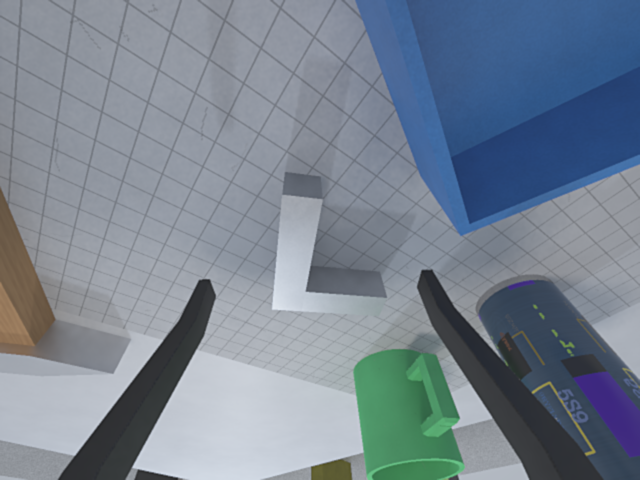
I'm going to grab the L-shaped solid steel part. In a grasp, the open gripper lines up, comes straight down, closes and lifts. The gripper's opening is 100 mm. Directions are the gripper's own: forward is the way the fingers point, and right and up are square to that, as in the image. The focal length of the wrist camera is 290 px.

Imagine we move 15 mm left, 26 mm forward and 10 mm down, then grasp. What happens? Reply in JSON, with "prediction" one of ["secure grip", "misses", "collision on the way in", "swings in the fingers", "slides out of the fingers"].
{"prediction": "secure grip"}
